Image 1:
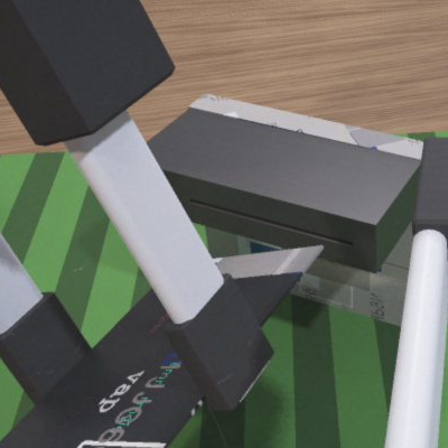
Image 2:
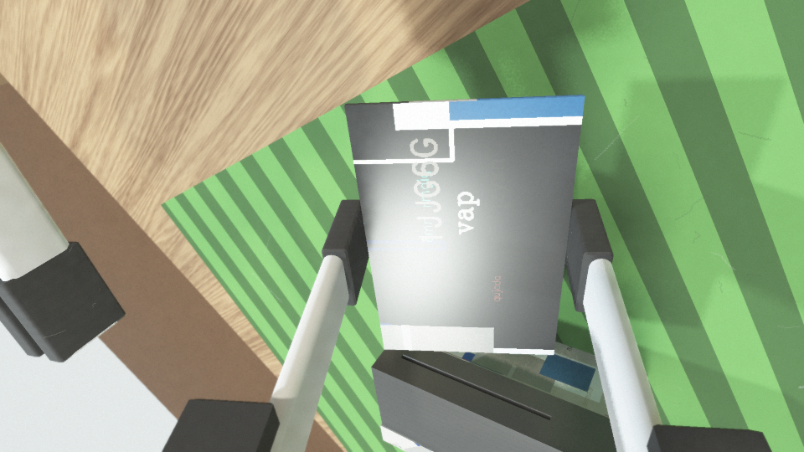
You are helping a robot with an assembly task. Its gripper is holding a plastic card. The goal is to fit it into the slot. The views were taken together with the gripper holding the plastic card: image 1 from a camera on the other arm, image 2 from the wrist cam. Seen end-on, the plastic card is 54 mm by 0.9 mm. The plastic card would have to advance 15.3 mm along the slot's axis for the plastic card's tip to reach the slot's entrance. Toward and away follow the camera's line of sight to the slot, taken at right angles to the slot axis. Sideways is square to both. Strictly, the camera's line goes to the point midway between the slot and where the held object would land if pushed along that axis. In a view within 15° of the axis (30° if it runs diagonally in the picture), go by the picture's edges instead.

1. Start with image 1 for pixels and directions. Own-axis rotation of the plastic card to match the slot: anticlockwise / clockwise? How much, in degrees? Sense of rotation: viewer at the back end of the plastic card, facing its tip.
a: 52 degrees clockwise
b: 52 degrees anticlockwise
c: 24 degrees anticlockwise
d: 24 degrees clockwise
d
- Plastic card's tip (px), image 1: (246, 255)
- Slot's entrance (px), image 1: (268, 221)
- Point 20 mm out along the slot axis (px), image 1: (232, 261)
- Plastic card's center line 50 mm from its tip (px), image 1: (136, 378)
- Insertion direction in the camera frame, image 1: [0.40, -0.51, 0.76]
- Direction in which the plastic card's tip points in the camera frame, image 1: [0.40, -0.51, 0.76]
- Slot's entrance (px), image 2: (470, 384)
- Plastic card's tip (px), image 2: (467, 351)
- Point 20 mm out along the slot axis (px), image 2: (470, 345)
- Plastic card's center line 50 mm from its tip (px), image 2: (463, 227)
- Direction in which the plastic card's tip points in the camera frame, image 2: [0.09, 0.80, 0.59]
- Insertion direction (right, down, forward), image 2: [0.09, 0.80, 0.59]
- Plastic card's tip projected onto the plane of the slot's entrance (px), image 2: (467, 381)
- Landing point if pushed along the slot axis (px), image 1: (272, 225)
